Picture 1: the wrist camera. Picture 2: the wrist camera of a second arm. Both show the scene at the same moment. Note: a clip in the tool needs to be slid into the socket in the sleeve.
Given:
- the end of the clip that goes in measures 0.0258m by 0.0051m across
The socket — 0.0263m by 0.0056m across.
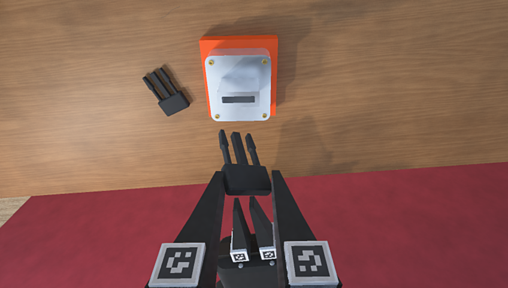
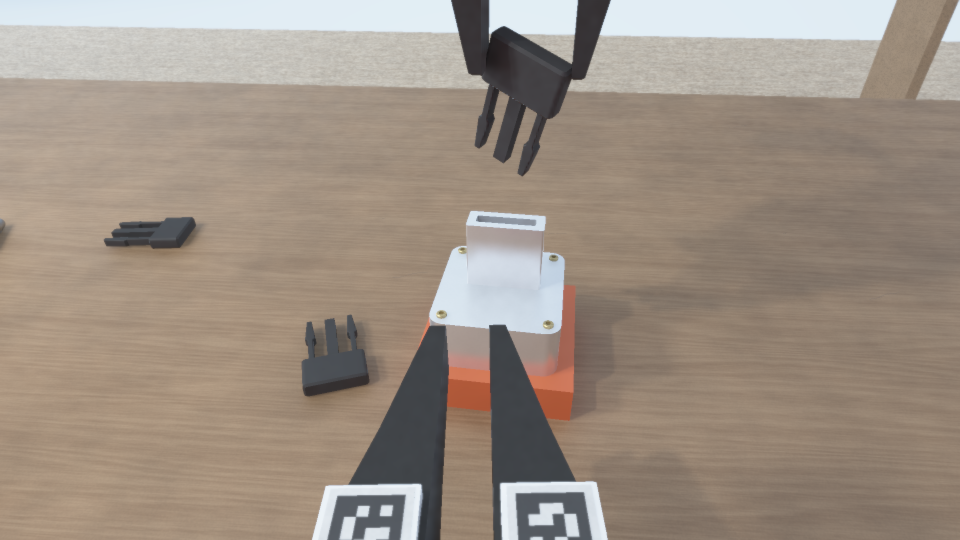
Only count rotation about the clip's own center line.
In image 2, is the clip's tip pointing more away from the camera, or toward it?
Away
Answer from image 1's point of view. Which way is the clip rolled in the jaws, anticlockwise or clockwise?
Clockwise
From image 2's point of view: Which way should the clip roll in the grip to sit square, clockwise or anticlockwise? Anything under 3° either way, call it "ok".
Anticlockwise
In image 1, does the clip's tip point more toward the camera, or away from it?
Away
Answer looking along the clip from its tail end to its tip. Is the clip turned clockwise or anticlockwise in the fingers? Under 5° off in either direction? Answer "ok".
Clockwise
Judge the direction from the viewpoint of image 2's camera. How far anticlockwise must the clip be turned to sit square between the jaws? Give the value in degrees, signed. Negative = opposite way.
27
